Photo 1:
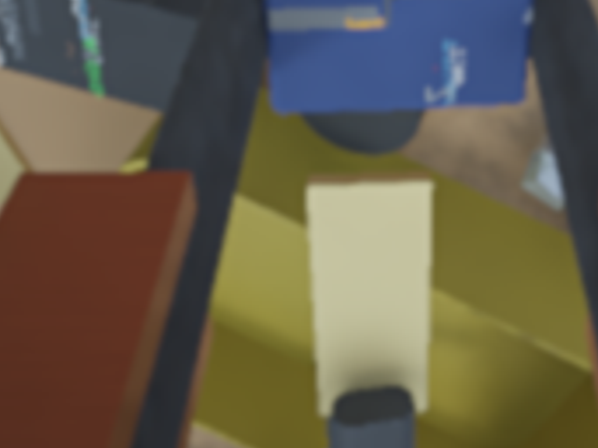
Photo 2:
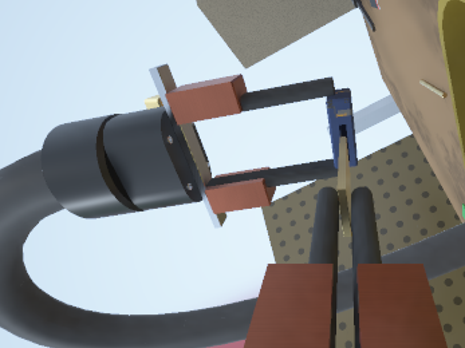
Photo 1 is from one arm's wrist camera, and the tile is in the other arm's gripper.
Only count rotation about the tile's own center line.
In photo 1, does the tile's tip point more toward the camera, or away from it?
Toward

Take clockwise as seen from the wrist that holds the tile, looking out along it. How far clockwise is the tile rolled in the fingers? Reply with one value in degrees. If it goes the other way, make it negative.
-6

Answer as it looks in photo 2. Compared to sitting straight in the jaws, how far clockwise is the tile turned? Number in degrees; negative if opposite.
-6

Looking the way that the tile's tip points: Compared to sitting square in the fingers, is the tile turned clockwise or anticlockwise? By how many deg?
6° anticlockwise
